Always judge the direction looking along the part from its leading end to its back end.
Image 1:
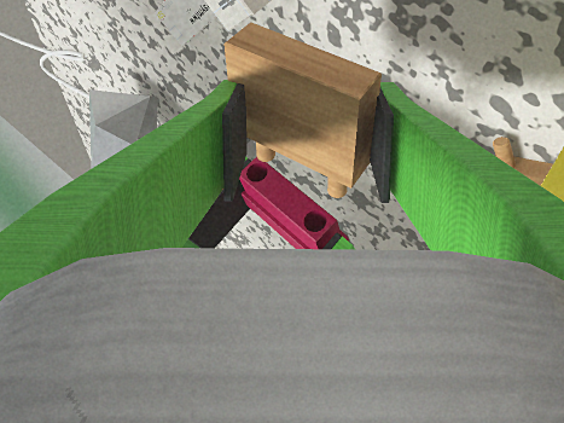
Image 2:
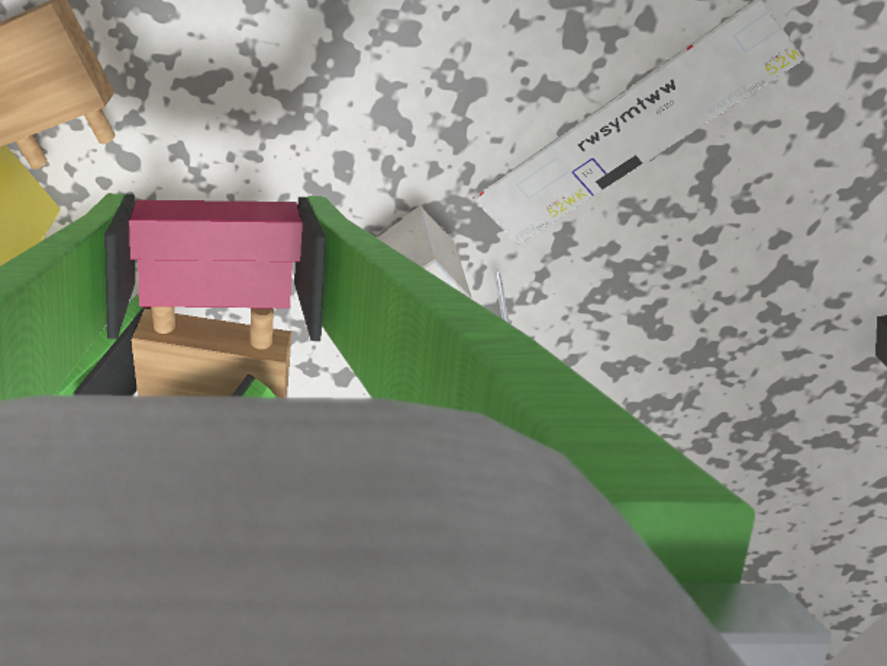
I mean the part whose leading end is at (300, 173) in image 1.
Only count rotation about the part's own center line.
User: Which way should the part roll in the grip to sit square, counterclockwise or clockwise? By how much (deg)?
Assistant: clockwise, 32°

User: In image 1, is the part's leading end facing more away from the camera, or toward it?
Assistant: away

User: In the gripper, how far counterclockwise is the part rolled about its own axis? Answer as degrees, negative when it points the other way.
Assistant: 32
